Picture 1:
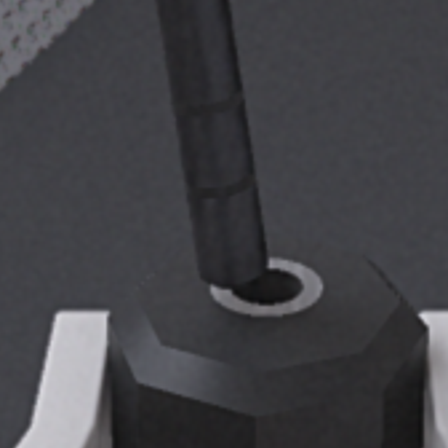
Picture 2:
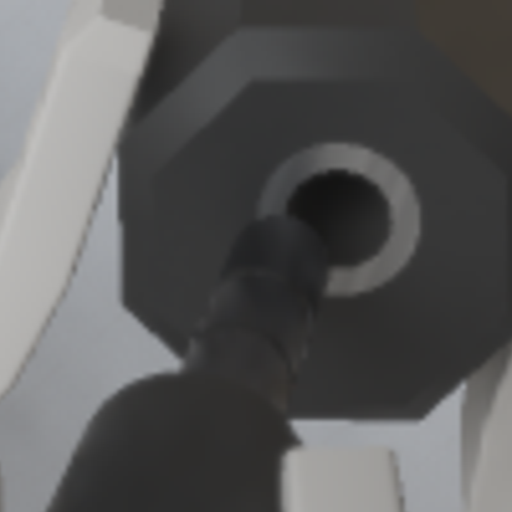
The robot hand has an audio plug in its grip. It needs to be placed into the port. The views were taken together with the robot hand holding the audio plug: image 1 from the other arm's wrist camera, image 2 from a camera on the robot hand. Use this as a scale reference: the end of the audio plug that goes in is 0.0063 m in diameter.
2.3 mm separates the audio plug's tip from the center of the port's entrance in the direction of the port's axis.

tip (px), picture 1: (235, 277)
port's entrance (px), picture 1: (266, 286)
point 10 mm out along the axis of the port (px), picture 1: (266, 183)
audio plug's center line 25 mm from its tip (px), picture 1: (193, 8)
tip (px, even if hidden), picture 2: (282, 258)
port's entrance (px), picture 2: (338, 219)
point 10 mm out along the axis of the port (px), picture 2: (337, 296)
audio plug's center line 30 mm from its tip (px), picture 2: (194, 487)
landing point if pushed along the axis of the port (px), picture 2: (283, 241)
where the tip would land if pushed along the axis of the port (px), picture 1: (235, 301)

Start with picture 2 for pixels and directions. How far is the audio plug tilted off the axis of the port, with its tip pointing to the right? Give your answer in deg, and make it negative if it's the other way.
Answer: 7.5

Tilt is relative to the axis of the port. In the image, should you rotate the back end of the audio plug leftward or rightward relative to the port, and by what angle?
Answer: Rightward, 7.5°

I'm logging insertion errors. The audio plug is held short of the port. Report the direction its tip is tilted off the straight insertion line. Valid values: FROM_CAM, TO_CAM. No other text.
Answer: FROM_CAM

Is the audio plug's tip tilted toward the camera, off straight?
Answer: No.

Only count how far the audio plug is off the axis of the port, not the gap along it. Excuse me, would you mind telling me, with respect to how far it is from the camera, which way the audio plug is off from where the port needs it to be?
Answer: Too far from the camera

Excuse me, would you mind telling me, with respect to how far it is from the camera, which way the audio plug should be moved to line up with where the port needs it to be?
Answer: Nearer the camera
